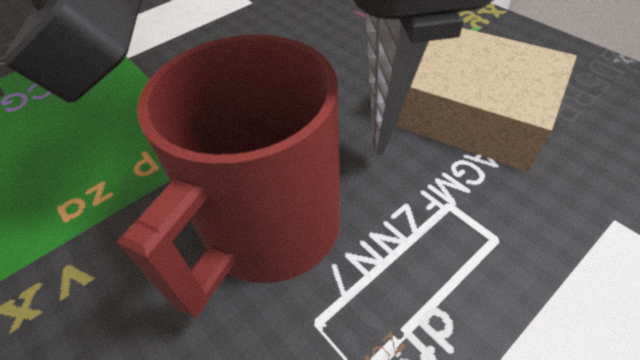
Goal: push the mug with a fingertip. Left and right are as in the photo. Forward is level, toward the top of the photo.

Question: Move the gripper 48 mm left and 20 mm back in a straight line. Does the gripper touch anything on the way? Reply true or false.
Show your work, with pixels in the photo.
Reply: Path of the gripper's tip: [377, 149] to [289, 180]
Height above the table: 13 mm to 13 mm
After 24 mm, a finger hits the mug at [336, 81].
Answer: true
